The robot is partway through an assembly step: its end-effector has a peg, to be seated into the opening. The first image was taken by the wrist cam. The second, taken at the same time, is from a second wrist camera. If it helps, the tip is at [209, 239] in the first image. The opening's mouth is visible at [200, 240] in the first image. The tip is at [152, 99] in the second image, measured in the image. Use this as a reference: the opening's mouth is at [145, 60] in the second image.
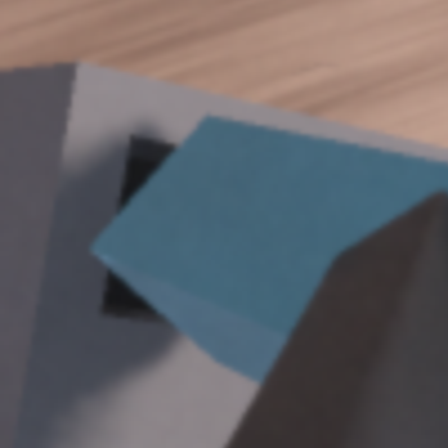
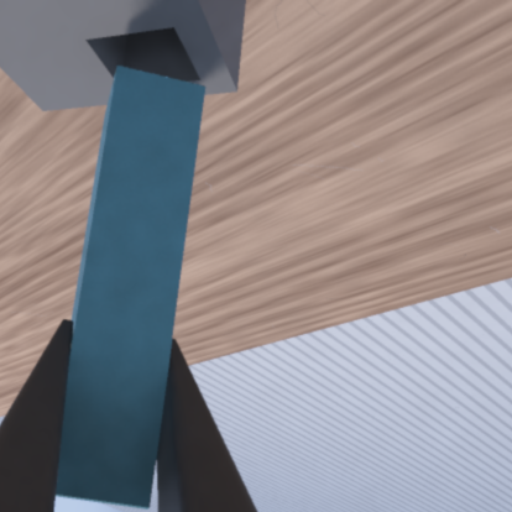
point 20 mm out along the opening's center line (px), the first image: [263, 249]
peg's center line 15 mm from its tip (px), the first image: [257, 256]
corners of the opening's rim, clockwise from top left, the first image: [130, 134], [294, 170], [265, 340], [100, 314]
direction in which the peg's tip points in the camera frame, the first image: [-0.52, -0.19, 0.83]
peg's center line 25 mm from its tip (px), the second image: [138, 192]
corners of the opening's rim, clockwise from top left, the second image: [85, 39], [174, 27], [200, 80], [121, 88]
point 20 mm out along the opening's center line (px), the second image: [136, 136]
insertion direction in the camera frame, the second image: [0.11, -0.99, 0.12]
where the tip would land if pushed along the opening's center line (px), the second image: [157, 59]
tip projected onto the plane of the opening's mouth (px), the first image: [177, 234]

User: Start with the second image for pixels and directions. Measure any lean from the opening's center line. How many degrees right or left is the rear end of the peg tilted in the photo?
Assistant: 2.0° left.

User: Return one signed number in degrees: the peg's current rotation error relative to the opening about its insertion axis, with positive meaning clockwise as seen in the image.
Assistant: 31.1

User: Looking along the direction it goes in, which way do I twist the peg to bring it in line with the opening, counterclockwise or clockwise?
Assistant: Twist it 31.1° counterclockwise.

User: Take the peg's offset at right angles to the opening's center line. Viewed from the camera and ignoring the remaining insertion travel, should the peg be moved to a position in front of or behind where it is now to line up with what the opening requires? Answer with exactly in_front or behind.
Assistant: behind

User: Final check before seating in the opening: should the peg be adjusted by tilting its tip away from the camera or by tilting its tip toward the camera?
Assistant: It should be adjusted by tilting its tip 4.3° toward the camera.

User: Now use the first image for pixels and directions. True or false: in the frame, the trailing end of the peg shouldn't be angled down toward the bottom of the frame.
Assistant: True

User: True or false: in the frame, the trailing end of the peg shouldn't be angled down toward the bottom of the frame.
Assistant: True
